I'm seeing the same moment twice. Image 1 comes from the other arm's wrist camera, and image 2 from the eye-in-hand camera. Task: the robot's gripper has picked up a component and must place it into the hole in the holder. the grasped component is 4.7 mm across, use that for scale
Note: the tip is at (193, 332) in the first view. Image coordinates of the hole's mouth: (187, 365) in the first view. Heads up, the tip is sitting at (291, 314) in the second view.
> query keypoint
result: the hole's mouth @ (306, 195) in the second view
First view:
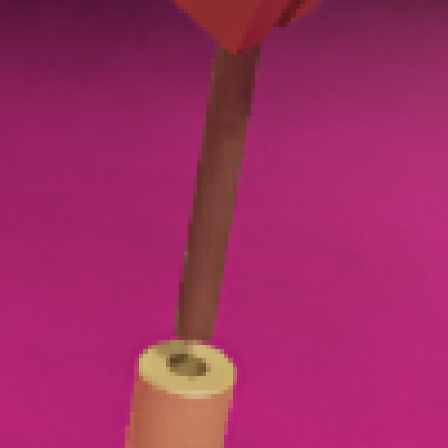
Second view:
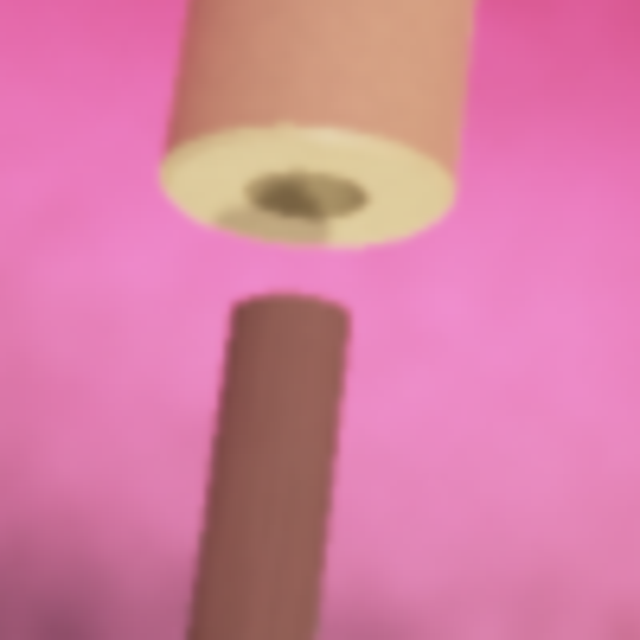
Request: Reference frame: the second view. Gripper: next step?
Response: It's lined up and straight, so push it straight in.
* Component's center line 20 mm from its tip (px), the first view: (217, 179)
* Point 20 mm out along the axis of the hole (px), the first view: (212, 216)
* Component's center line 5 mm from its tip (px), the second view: (275, 447)
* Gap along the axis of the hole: 4.7 mm
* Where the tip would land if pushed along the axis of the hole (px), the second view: (306, 195)
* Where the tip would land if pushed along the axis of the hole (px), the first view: (187, 366)
